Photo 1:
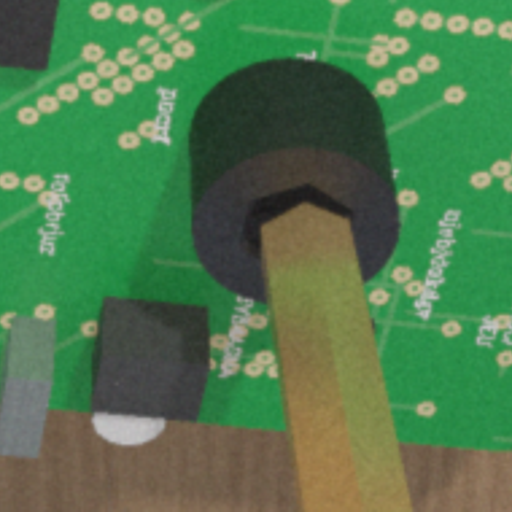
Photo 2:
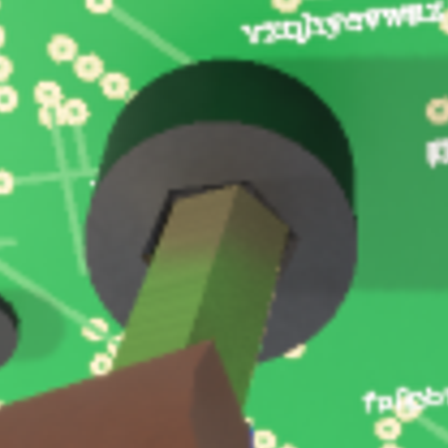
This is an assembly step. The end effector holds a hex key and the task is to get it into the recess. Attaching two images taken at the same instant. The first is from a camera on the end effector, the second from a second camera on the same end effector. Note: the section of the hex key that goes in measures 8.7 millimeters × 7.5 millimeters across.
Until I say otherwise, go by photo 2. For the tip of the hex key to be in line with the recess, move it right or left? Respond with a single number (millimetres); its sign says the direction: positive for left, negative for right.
+0.4
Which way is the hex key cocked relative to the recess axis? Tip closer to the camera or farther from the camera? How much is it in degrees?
farther, 1°
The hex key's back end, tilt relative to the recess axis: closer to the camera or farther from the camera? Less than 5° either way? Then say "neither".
neither
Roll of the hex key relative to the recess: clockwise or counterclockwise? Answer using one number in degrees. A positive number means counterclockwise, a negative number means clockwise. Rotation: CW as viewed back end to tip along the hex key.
+11
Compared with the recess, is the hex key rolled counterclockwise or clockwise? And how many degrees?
counterclockwise, 11°
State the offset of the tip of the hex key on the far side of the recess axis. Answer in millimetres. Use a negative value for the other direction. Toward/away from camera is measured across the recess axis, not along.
-0.9
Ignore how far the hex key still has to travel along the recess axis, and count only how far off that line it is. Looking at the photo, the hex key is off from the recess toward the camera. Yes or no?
Yes
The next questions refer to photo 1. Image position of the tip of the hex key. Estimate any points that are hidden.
(304, 239)
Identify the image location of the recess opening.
(296, 229)
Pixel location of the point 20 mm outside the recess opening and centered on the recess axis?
(316, 429)
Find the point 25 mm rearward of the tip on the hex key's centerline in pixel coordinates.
(348, 480)
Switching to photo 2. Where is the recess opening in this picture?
(220, 248)
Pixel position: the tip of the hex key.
(226, 240)
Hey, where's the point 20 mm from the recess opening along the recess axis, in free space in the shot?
(203, 407)
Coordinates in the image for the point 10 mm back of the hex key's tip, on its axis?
(204, 309)
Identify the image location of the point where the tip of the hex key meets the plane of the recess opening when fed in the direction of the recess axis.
(227, 237)
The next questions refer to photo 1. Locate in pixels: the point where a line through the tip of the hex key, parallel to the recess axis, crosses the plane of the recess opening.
(303, 235)
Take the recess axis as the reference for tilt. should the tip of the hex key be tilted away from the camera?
no
